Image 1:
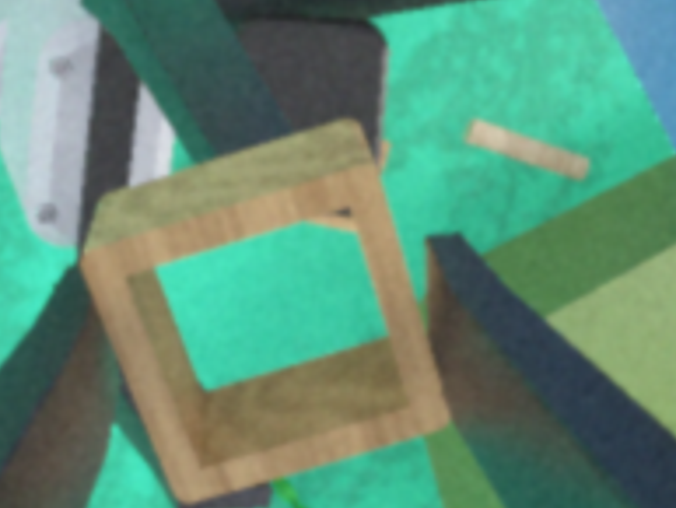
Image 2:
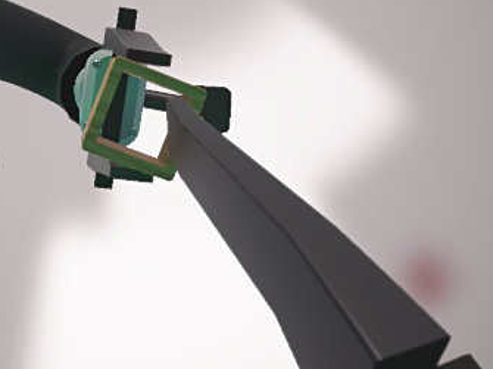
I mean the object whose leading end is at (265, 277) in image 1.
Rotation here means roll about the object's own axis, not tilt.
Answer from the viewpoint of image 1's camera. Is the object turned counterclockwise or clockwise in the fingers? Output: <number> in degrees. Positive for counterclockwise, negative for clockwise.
13
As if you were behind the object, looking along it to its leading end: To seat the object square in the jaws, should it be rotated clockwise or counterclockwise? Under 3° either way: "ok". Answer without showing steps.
Clockwise
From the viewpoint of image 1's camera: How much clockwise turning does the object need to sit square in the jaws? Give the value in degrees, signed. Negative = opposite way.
13
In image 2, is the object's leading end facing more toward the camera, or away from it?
Toward
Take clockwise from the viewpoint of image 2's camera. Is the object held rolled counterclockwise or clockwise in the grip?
Clockwise
